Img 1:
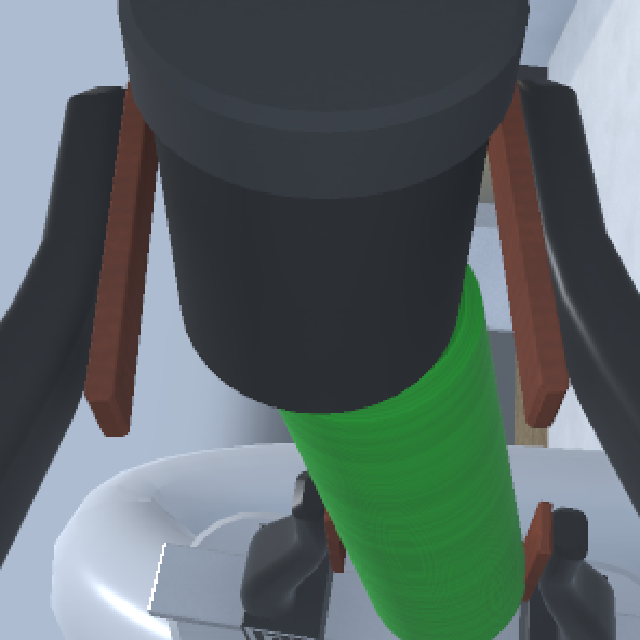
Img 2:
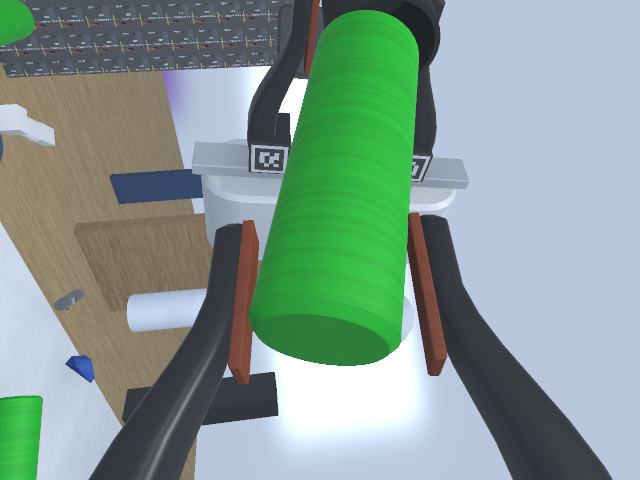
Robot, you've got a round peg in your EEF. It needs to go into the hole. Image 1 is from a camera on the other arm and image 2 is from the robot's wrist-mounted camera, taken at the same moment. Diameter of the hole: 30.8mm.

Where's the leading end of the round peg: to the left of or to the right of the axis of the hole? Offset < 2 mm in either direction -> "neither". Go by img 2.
left
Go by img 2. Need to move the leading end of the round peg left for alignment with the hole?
no
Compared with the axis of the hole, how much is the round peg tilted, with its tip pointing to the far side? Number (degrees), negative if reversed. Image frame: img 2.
5
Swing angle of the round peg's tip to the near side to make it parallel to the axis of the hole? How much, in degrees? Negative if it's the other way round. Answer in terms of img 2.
5
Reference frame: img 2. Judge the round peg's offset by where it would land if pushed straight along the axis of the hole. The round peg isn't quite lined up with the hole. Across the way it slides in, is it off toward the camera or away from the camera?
toward
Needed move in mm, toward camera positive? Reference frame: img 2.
-2.1 mm
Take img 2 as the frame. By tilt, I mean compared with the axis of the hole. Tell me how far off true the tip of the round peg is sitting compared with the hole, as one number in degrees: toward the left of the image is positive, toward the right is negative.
-11°
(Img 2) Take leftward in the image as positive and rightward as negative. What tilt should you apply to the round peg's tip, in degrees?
11°
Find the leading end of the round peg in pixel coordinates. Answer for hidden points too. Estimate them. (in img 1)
[361, 305]
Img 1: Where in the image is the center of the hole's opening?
[320, 288]
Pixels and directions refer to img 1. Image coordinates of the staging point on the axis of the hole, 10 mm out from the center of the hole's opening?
[319, 334]
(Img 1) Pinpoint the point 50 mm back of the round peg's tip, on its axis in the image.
[417, 480]
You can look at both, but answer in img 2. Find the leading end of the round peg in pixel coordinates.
[367, 54]
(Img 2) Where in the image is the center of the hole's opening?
[383, 48]
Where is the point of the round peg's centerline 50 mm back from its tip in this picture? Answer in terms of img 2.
[346, 186]
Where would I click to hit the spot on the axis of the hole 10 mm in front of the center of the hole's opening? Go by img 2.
[387, 71]
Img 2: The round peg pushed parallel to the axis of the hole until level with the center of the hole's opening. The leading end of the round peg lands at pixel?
[366, 46]
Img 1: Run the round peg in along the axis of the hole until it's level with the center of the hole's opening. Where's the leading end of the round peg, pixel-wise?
[363, 287]
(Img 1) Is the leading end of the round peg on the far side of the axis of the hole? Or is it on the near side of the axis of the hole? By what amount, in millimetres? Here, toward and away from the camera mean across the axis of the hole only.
far side, 0.4 mm
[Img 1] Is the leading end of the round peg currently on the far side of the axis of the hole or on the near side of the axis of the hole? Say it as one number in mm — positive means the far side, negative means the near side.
0.4
